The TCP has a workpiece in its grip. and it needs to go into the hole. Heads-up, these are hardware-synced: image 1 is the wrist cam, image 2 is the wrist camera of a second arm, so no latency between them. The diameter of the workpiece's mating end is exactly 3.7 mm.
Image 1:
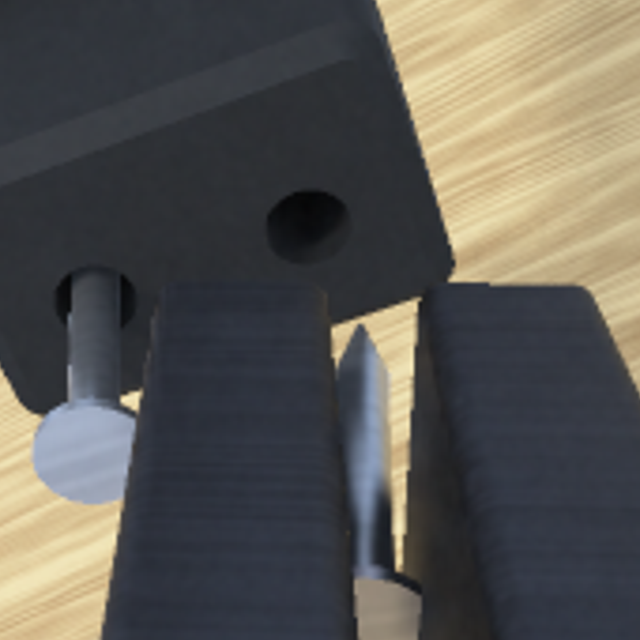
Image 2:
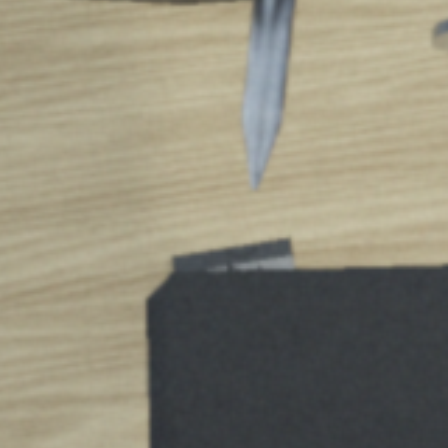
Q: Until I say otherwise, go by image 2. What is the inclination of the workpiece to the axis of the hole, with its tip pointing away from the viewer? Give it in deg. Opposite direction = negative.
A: -1.3

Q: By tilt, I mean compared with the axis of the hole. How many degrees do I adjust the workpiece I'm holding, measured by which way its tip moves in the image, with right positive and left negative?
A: 6.8°

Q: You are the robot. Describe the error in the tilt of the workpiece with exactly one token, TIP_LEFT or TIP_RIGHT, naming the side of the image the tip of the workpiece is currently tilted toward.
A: TIP_LEFT

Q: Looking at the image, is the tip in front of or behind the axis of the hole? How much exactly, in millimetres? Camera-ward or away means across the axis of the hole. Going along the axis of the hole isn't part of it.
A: Behind, 4 mm
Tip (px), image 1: (360, 326)
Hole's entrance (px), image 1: (308, 227)
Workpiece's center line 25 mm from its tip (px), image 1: (364, 582)
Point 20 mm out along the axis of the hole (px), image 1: (336, 387)
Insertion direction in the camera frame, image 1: [0.02, -0.59, 0.81]
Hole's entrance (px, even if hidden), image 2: (272, 282)
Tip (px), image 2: (254, 189)
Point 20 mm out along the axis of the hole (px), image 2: (270, 23)
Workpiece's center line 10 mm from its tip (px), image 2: (267, 65)
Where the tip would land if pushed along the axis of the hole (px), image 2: (255, 287)
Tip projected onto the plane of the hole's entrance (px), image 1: (348, 266)

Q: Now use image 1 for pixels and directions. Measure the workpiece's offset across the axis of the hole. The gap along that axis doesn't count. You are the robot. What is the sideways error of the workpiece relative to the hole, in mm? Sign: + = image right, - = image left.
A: +2 mm

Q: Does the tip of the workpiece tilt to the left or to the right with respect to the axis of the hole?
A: Right

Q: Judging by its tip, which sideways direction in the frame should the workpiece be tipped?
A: Left
